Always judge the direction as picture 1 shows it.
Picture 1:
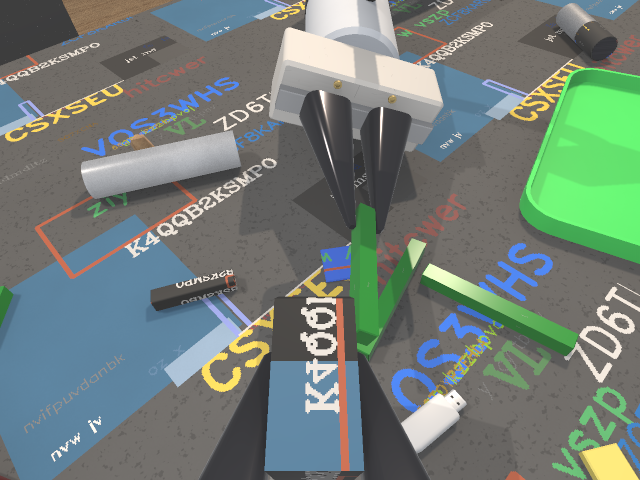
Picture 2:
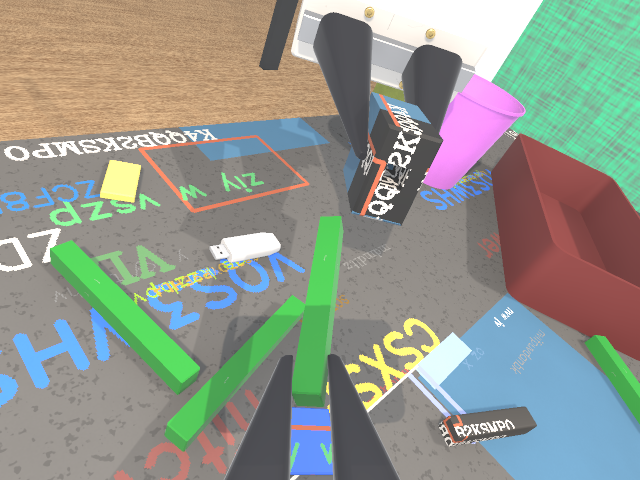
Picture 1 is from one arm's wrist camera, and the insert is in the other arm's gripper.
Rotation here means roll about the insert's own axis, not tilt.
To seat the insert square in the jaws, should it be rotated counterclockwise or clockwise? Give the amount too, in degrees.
counterclockwise, 9°
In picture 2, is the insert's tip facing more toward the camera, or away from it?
away
